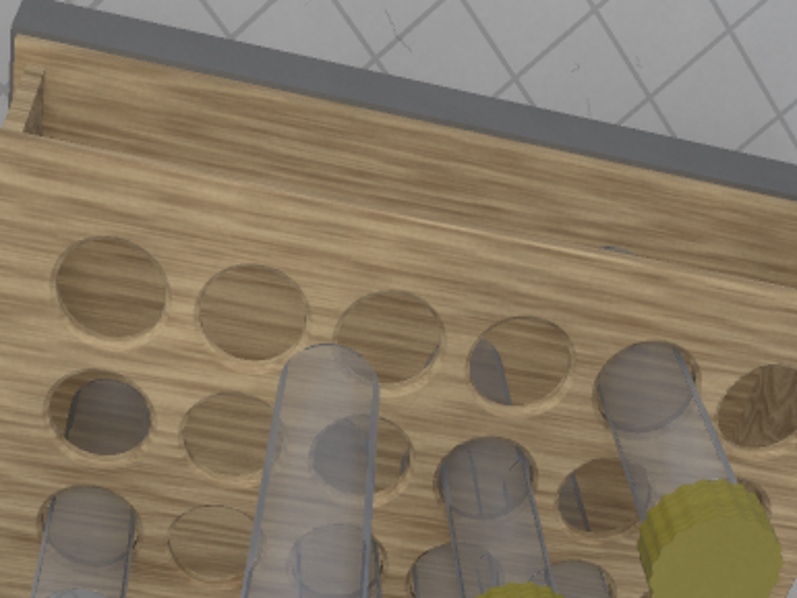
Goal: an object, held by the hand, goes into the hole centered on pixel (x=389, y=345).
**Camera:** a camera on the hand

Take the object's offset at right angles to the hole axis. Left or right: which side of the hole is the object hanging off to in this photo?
left
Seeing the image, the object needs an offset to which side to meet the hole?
The right
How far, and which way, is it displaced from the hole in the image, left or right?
9.8 mm left
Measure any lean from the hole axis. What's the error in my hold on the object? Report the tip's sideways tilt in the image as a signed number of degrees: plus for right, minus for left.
5°
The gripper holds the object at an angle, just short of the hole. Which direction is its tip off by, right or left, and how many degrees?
Right, 5 degrees
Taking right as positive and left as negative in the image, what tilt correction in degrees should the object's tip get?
-5°
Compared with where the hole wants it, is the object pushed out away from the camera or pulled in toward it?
Pulled in
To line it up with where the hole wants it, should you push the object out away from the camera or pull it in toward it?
Push out
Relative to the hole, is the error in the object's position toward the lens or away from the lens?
Toward the lens
